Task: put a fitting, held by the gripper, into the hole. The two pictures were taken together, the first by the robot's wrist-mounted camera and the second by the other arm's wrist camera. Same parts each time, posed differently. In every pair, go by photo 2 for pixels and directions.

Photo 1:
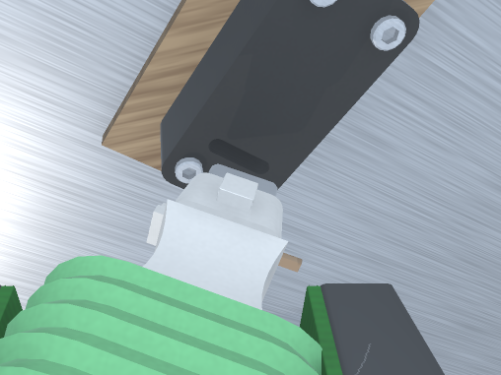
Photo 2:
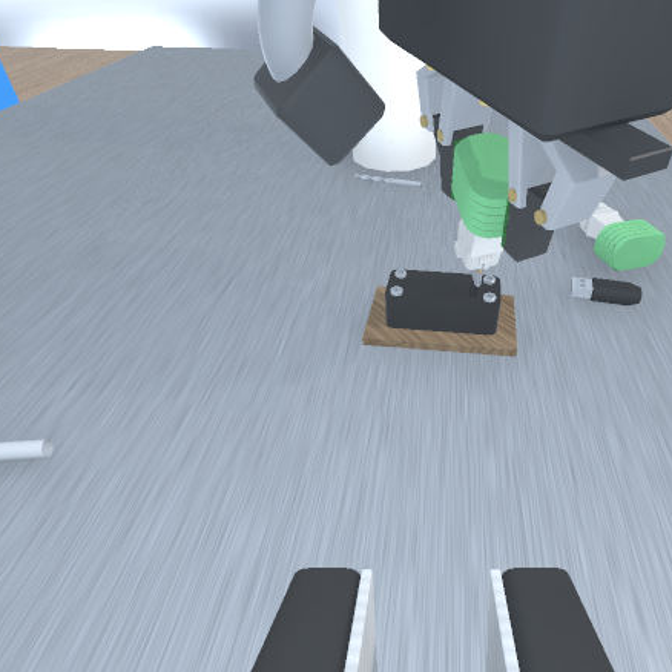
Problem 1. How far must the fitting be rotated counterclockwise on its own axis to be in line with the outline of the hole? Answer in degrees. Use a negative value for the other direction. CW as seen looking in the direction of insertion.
-19

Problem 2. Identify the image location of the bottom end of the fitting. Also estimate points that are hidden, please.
(474, 275)

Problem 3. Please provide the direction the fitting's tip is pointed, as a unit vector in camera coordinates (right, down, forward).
[0.00, 0.47, 0.88]

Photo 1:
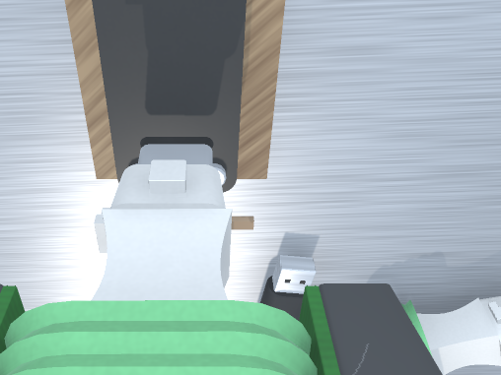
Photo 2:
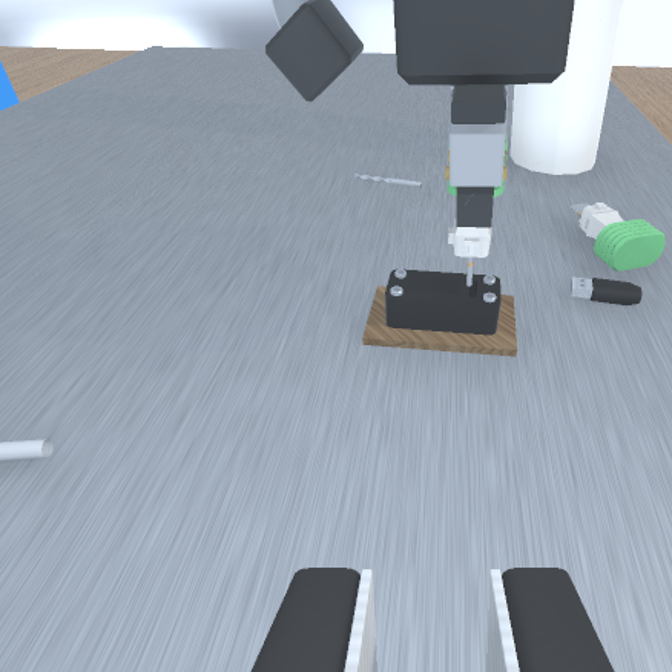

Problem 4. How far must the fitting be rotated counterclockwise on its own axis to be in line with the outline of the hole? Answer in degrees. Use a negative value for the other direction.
0

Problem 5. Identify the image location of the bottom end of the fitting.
(469, 278)

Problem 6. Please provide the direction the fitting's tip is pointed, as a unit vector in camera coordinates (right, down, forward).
[0.01, 0.76, 0.65]

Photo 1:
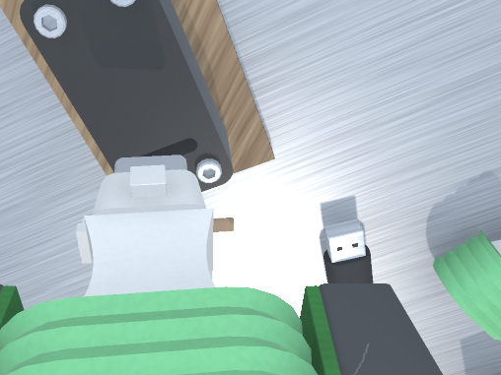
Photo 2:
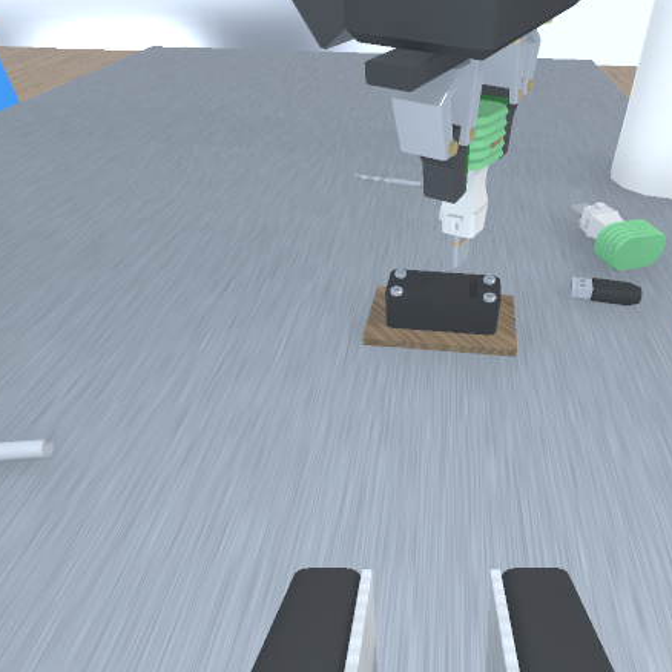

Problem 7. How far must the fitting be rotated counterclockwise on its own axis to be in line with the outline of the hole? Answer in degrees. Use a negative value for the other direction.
22

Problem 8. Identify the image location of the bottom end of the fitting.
(460, 261)

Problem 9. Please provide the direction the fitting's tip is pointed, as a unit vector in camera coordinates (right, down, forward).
[-0.02, 0.79, 0.61]

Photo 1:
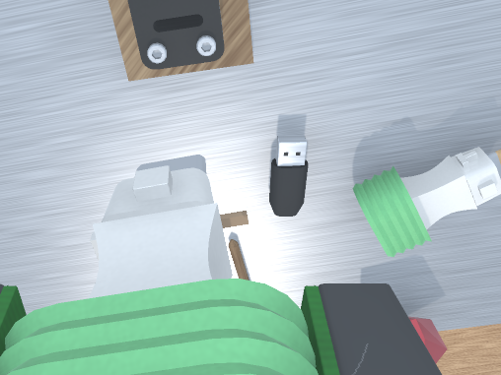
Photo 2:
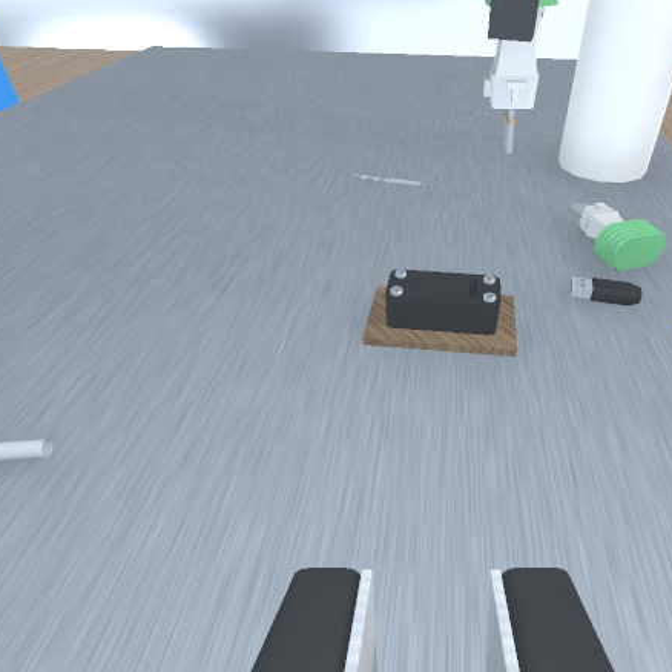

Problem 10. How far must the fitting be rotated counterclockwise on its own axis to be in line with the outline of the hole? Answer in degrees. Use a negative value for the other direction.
-2

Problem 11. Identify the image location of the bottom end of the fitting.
(507, 148)

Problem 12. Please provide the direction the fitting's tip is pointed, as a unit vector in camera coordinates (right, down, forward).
[0.02, 0.77, 0.63]

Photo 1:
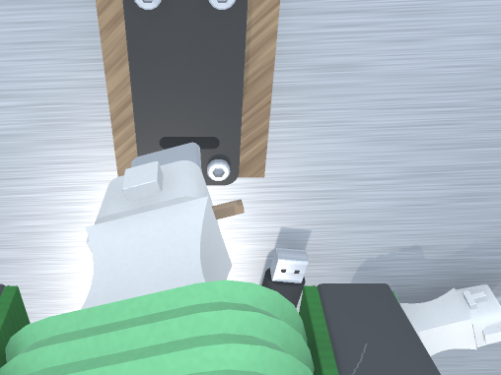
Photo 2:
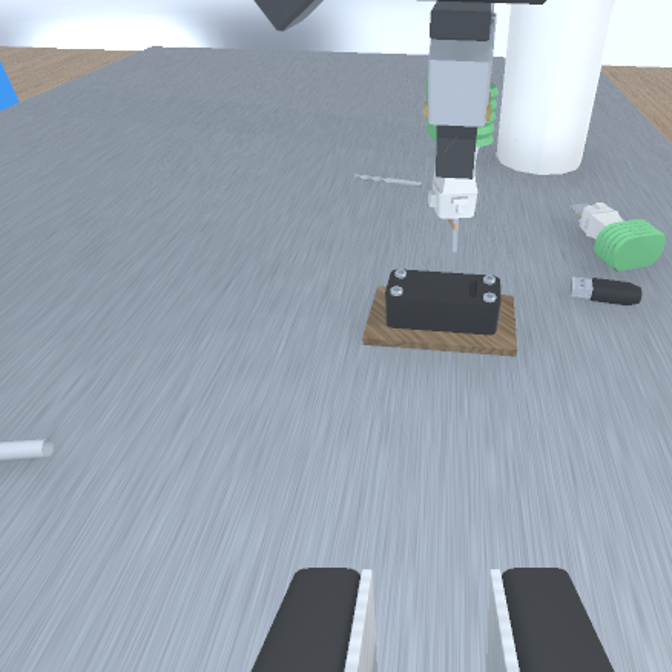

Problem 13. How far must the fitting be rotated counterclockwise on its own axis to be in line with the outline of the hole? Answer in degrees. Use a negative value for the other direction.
-16

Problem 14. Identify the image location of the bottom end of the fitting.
(451, 245)

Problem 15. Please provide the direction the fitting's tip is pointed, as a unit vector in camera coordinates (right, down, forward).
[-0.02, 0.78, 0.63]

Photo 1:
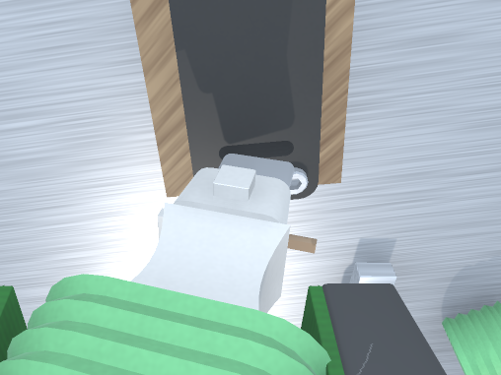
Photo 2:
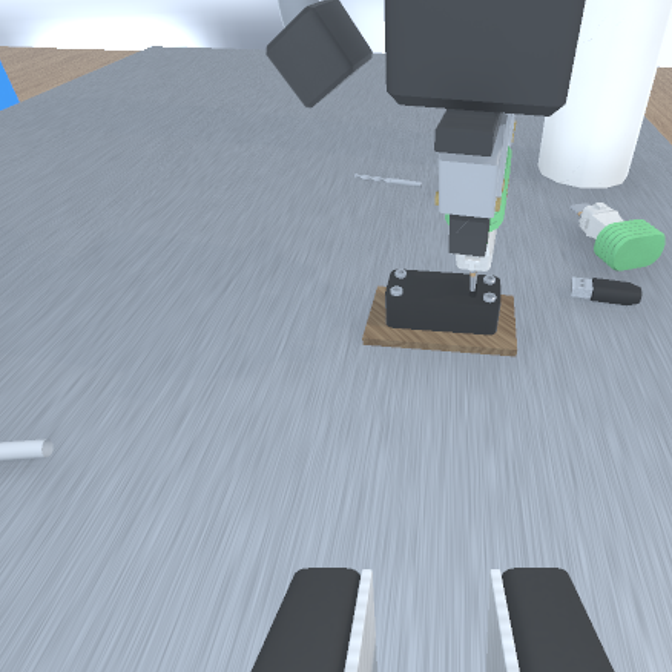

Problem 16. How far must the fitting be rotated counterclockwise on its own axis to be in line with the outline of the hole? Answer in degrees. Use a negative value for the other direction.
6

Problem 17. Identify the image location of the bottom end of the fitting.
(474, 280)

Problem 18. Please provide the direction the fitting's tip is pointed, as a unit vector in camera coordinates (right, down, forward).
[0.06, 0.54, 0.84]
